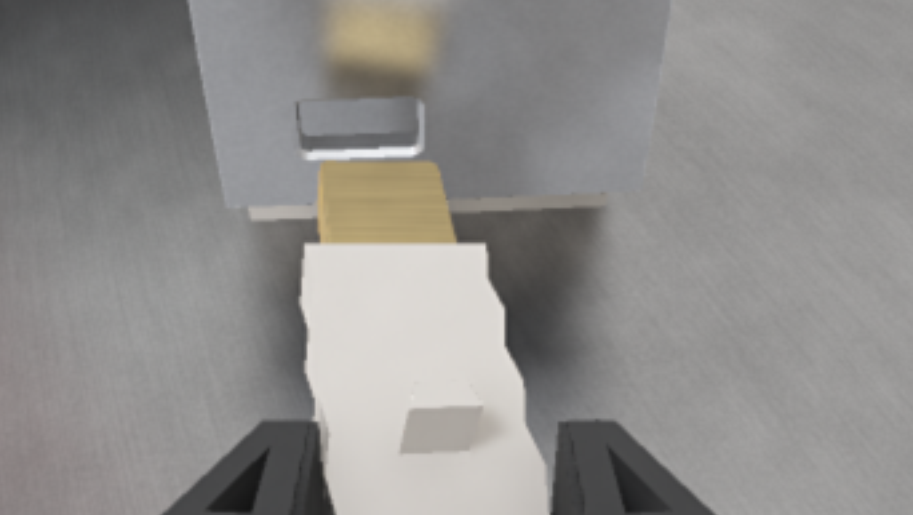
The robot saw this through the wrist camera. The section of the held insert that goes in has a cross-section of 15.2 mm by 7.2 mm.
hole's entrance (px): (357, 128)
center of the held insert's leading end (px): (376, 181)
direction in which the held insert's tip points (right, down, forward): [-0.15, -0.64, 0.75]
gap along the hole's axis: 11.2 mm
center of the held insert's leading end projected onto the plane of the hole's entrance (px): (375, 128)
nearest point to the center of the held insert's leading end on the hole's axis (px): (357, 181)

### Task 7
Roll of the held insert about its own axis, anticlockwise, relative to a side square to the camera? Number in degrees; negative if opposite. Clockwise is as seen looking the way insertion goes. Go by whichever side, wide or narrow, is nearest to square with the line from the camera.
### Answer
-13

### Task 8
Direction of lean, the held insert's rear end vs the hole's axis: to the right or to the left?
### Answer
right

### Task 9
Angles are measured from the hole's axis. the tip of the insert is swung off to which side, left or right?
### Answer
left

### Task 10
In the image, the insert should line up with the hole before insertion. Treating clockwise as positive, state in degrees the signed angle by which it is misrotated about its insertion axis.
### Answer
+9°

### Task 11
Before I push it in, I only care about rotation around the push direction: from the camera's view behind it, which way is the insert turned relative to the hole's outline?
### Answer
Clockwise
